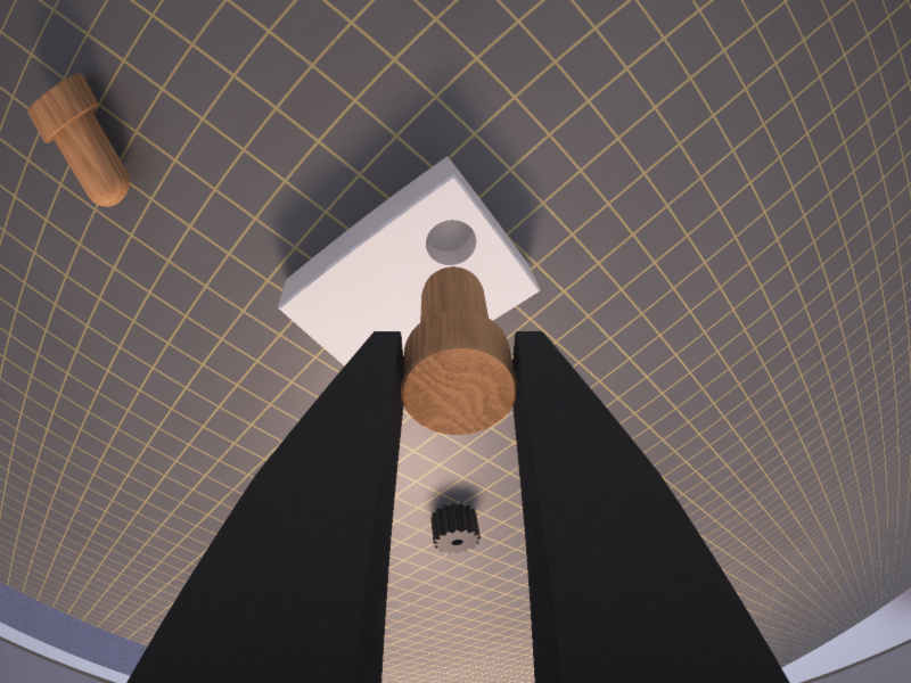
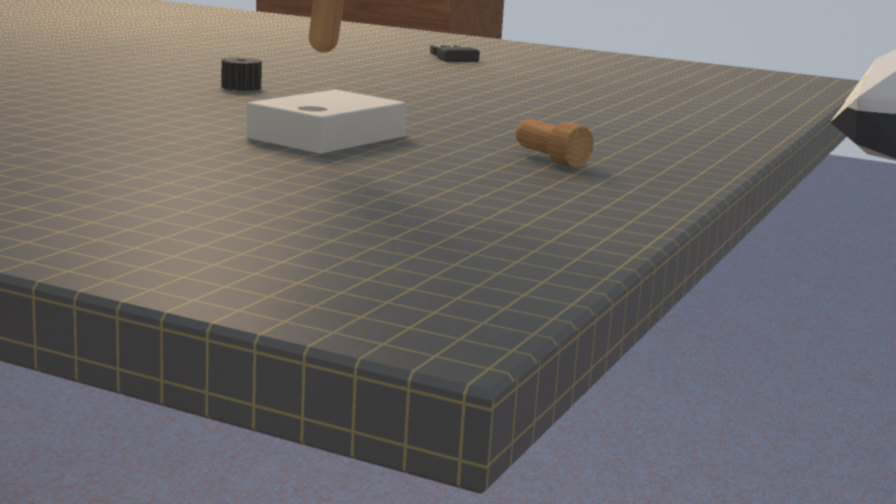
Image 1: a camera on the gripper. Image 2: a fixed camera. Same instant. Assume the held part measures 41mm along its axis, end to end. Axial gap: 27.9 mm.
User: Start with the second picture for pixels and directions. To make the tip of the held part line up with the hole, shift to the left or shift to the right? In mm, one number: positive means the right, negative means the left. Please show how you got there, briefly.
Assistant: Tip at (321, 52), hole at (312, 108)
Gap along the axis ≈ 27.9 mm
Pushed straight in, it lands at (319, 109)
Its miss has a component of 7.4 px to the right
Scale that way ≈ 2.08 px/mm
Offset = 7.4 / 2.08 = 3.6 mm
Answer: -3.6

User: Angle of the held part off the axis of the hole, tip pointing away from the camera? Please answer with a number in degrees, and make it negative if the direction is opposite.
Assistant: 3

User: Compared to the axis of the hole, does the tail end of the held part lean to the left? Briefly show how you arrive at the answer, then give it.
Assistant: Tip at (321, 52)
20 mm back along its center line: (327, 10)
If it were straight, that would be at (323, 9)
The difference has a component of 4.2 px to the right
At about 2.13 px/mm, that's 4.2 / 2.13 = 2.0 mm
Its tail end leans asin(2.0 / 20) = 6° that way, so its tip points to the left
Answer: No

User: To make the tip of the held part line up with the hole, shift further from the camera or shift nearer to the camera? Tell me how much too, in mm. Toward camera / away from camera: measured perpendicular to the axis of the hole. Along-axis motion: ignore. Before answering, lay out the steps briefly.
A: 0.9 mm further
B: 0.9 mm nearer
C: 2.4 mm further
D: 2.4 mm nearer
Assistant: The second picture: tip at (321, 52), hole at (312, 108)
The first picture: tip at (452, 284), hole at (451, 243)
Let g be the gap along the axis, d the offset away from the second picture's camera, and s the offset to the right in the second picture
s ≈ 3.6 mm
In the second picture it looks 27.0 mm out along the axis: 0.98 g + 0.17 d = 27.0
In the first picture it looks 9.5 mm out along the axis: 0.46 g + 0.79 d - 0.4 s = 9.5
Solving: g = 28.0 mm, d = -2.4 mm
Answer: C
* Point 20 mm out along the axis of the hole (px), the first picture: (459, 278)
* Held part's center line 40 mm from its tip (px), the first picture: (459, 389)
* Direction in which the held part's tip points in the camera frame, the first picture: [-0.04, -0.56, 0.83]
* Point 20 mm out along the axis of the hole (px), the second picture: (313, 67)
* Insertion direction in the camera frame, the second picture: [-0.06, 0.96, 0.28]
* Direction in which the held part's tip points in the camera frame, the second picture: [-0.16, 0.93, 0.32]
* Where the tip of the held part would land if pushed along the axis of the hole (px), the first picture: (441, 233)

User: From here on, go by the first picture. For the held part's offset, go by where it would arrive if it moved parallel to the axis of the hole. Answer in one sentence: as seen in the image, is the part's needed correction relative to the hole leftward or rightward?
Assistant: Its needed correction is rightward.

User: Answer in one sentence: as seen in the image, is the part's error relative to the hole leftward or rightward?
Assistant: Its error is leftward.
